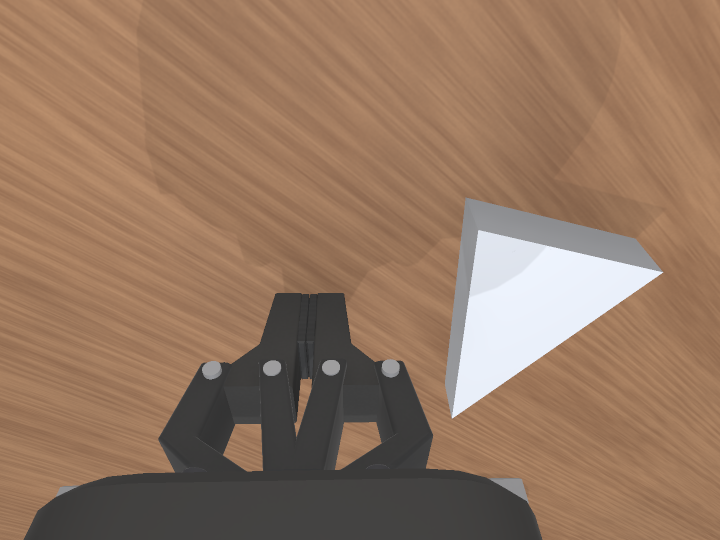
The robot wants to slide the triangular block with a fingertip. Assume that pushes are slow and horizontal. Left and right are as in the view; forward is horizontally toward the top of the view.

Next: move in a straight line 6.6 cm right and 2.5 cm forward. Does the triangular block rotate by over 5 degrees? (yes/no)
yes

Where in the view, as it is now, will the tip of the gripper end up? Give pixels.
(536, 246)

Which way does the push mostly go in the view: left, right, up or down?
right
